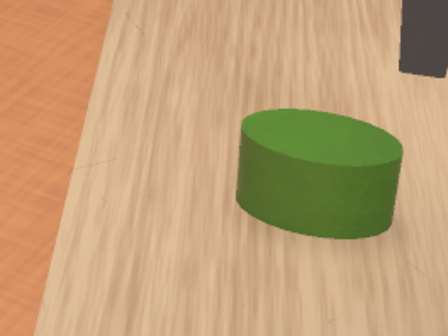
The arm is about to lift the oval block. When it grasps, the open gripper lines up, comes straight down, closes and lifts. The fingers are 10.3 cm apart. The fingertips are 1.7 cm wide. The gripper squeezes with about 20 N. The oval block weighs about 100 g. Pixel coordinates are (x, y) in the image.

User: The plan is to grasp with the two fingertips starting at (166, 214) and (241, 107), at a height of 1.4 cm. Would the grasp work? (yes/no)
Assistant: no
